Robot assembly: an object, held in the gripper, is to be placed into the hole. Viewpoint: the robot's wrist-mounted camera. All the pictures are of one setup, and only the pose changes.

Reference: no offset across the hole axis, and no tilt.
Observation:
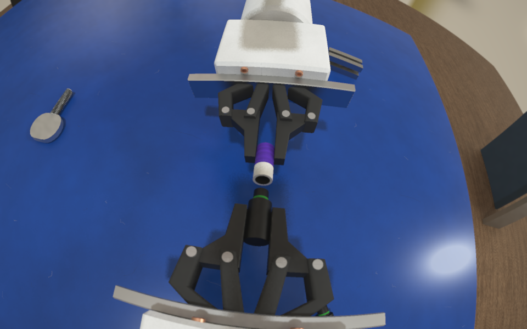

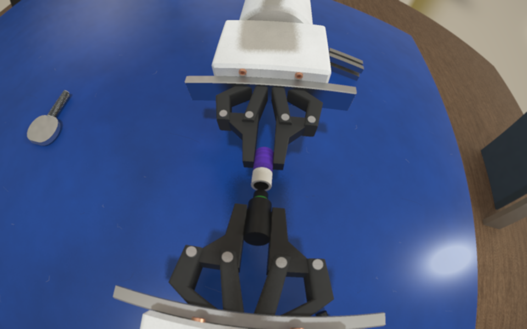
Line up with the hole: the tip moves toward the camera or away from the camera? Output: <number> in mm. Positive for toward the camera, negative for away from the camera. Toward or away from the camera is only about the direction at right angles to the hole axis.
3.0

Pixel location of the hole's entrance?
(261, 186)

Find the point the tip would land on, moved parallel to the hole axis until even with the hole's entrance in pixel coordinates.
(261, 189)

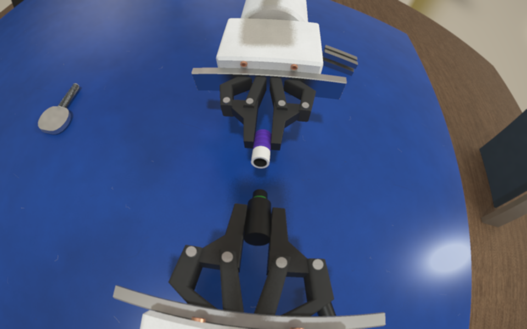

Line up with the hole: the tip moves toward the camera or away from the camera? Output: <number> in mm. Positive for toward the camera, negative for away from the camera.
-1.3

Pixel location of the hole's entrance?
(260, 162)

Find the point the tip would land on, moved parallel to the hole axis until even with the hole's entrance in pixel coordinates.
(263, 161)
